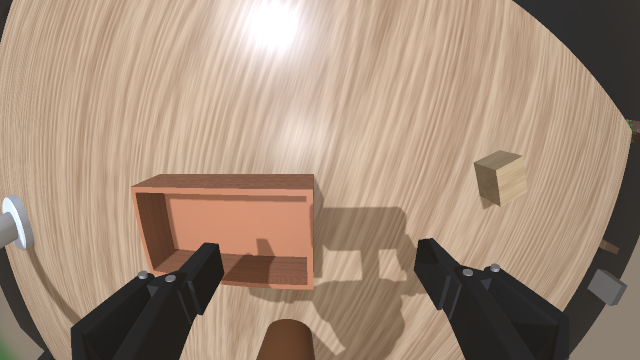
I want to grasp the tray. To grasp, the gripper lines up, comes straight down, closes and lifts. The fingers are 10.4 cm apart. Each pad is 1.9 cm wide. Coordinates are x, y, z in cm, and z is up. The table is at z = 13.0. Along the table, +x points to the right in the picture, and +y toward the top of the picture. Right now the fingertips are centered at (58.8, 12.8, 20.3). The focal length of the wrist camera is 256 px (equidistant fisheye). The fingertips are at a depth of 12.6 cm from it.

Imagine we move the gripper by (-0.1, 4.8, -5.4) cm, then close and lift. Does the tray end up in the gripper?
No

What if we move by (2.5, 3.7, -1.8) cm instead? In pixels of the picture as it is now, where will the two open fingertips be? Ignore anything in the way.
(267, 184) and (450, 180)

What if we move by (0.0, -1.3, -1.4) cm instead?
(232, 265) and (404, 262)

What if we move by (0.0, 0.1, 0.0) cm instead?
(221, 256) and (416, 252)
